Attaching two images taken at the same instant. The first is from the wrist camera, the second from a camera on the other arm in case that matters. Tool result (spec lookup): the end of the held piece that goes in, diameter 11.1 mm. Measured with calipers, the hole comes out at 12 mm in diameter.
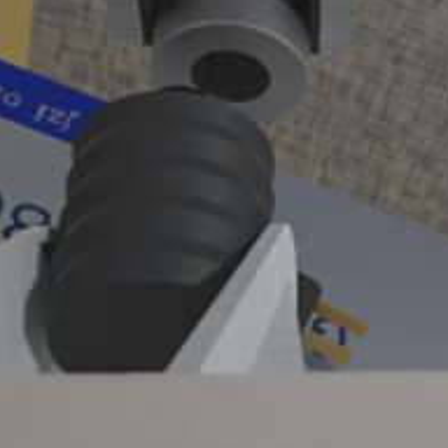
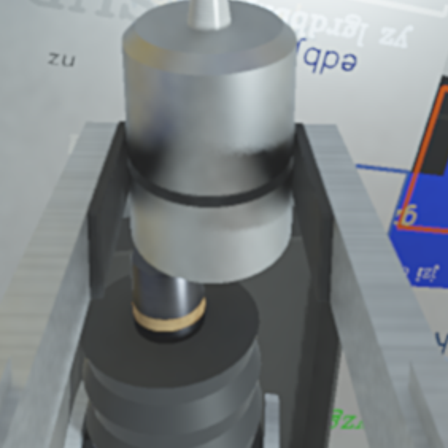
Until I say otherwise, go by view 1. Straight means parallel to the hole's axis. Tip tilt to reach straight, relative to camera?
9° toward the camera.
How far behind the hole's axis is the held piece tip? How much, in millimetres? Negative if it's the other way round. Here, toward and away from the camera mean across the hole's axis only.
2.0
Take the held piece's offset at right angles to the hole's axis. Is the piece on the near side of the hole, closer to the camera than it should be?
No
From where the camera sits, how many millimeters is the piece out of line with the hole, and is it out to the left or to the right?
6.8 mm, to the left
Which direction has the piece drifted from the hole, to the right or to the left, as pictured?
It has drifted to the left.
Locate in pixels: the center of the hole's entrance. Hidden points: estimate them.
(230, 77)
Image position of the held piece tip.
(180, 112)
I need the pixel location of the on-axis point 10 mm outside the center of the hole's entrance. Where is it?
(226, 129)
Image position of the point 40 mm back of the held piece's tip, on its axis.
(159, 325)
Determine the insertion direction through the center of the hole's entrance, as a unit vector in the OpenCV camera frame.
[-0.05, -0.84, 0.54]
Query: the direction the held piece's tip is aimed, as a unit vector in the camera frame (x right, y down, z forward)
[-0.11, -0.75, 0.66]
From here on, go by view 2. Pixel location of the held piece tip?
(166, 253)
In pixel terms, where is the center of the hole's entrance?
(210, 223)
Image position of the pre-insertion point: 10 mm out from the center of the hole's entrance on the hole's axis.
(211, 277)
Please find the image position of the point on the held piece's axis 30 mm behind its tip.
(175, 425)
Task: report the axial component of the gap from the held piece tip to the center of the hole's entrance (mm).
6.3 mm
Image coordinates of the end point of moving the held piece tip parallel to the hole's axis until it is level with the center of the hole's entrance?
(164, 218)
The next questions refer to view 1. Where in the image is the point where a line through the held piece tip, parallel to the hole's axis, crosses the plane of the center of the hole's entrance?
(184, 80)
